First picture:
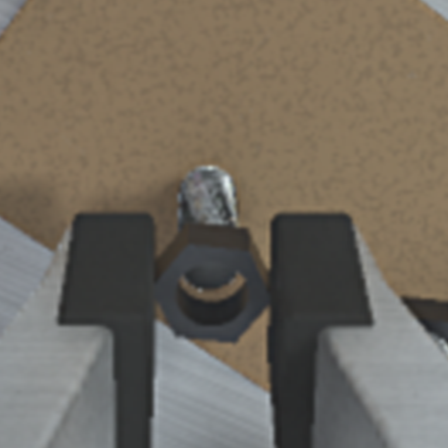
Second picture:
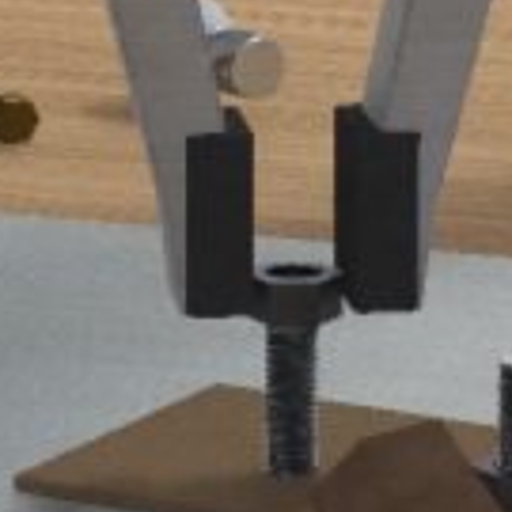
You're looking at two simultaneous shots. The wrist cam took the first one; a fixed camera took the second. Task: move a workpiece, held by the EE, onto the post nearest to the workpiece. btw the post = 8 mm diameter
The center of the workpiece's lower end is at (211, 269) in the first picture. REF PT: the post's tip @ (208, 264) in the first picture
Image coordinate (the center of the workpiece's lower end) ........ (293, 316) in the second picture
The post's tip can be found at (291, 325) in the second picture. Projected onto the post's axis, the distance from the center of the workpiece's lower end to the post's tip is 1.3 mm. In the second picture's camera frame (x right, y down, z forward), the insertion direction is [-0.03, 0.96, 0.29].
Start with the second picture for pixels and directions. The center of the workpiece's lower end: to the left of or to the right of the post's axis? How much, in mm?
Right, 0.3 mm
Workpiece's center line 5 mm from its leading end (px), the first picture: (211, 288)
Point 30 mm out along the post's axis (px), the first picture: (211, 388)
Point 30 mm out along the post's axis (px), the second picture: (291, 124)
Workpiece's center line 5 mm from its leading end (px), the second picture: (293, 283)
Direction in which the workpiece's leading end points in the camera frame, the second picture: [-0.03, 0.96, 0.29]
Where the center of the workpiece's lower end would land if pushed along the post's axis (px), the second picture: (293, 325)
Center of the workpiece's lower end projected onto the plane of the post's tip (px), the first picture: (211, 264)
